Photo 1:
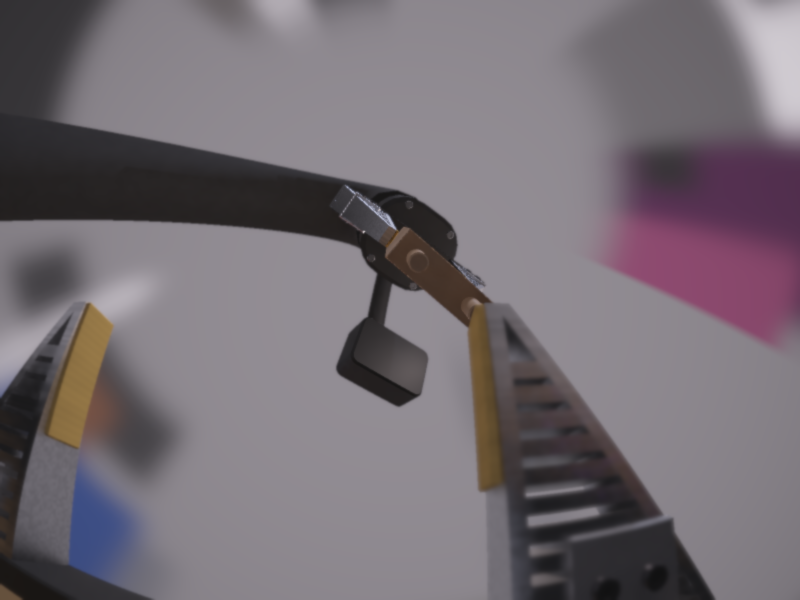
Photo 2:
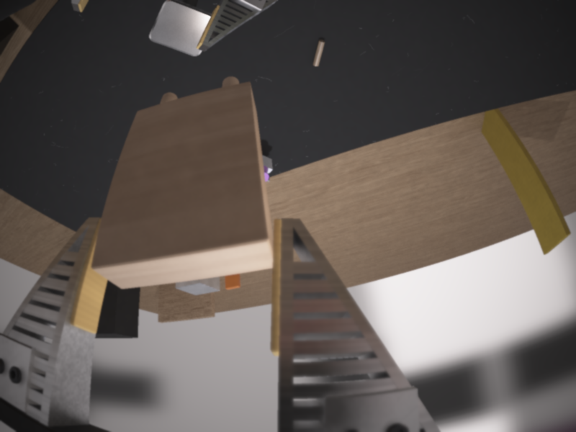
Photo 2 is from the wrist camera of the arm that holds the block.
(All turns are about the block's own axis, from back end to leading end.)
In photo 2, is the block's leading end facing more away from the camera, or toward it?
Away
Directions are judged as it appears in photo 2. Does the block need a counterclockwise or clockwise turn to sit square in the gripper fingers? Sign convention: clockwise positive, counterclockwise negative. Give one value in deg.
6
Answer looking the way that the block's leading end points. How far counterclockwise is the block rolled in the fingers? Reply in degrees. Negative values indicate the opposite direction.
6
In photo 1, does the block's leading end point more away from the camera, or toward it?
Toward
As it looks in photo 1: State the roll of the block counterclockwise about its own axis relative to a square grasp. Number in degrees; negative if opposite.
-6
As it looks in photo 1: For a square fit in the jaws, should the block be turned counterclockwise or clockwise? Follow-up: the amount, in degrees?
Counterclockwise, 6°
